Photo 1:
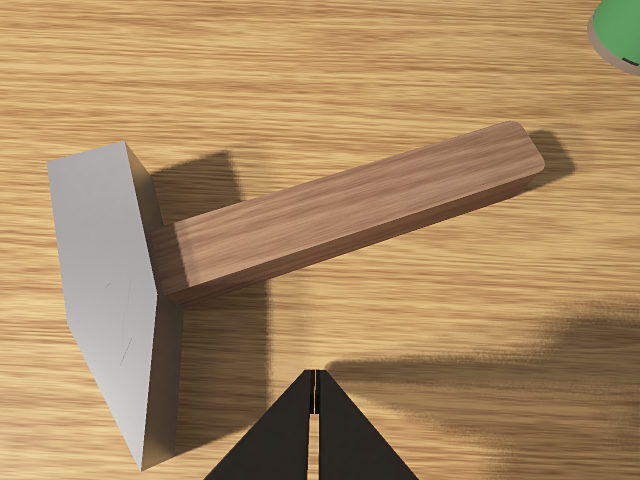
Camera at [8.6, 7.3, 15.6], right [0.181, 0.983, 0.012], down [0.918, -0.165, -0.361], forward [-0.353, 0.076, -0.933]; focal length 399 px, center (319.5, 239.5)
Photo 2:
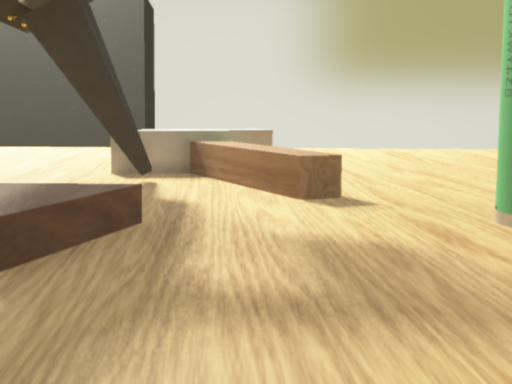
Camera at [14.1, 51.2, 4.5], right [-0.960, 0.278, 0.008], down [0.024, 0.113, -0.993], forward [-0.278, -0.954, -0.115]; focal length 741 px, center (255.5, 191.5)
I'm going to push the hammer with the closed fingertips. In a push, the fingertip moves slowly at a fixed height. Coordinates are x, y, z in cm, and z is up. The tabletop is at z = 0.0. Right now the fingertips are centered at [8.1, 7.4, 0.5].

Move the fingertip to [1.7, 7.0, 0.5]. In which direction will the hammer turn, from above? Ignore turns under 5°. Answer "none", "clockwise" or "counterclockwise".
counterclockwise
